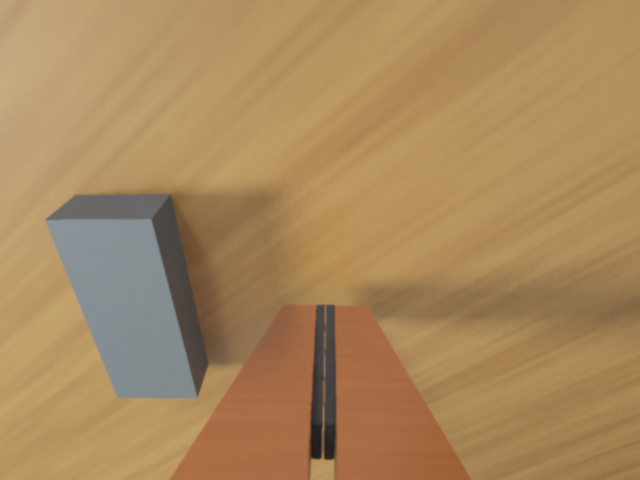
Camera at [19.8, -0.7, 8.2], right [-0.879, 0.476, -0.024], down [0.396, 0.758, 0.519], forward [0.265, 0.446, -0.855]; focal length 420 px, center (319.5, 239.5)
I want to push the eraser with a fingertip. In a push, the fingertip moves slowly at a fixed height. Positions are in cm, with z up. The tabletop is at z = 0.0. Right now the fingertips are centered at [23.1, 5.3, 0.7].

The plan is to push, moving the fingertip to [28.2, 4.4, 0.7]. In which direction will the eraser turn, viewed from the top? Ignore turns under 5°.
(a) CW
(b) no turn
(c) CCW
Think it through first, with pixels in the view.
The push goes from [325, 321] to [138, 367].
In the view, it goes mostly left.
The center of mass is at [141, 305].
The push's line passes below the center of mass.
Pushing left, below the center of mass, turns it clockwise.
Answer: a
